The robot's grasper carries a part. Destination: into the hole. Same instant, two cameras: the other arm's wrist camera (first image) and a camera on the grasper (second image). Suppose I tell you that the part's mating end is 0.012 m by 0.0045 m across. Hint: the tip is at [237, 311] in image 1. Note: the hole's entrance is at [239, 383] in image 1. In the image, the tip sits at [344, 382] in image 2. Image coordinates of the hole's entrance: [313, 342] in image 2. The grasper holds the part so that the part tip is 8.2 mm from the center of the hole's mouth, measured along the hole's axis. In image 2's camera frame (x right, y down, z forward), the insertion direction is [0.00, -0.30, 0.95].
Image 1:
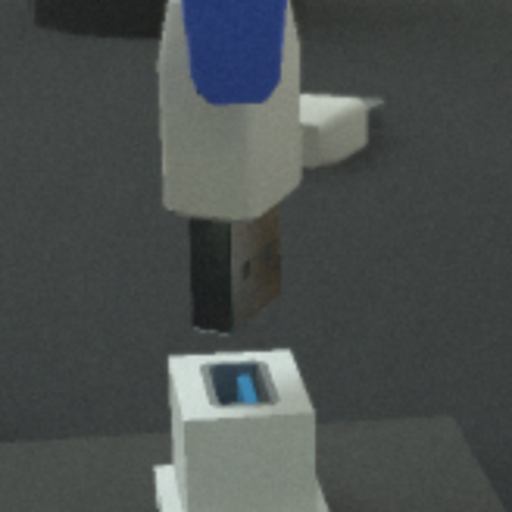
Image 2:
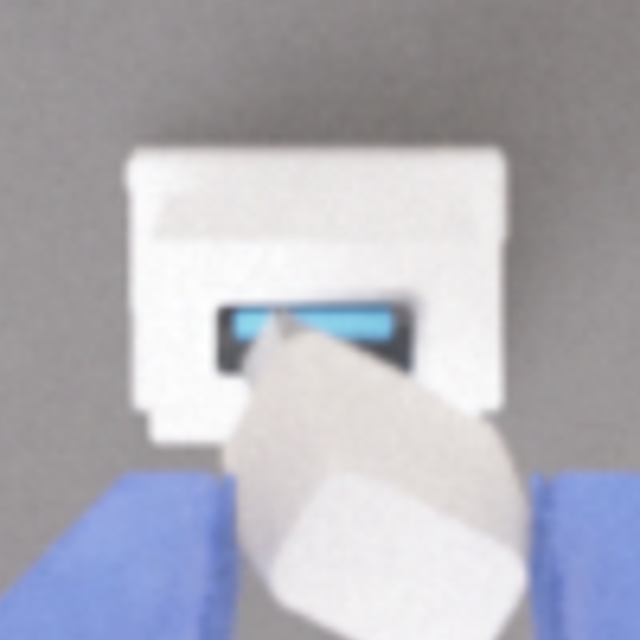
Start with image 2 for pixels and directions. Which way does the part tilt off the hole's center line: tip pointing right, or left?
left
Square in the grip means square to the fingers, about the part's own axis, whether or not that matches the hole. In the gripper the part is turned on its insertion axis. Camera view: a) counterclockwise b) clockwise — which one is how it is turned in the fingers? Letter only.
b
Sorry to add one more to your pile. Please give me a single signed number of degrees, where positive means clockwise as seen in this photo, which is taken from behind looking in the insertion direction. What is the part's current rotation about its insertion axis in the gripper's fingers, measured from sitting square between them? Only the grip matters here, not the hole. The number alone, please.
30.2
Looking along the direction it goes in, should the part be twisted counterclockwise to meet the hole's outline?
Yes.
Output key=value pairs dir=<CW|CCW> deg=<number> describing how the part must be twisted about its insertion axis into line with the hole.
dir=CCW deg=30.2
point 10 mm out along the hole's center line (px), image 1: [235, 289]
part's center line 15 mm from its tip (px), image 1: [233, 167]
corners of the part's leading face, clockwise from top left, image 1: [191, 330], [241, 288], [282, 294], [233, 337]
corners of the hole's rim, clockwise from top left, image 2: [211, 301], [415, 301], [414, 382], [212, 382]
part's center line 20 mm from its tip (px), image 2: [375, 494]
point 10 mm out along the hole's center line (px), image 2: [309, 390]
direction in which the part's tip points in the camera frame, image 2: [-0.10, -0.30, 0.95]
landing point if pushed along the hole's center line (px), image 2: [345, 342]
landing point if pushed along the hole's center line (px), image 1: [240, 390]
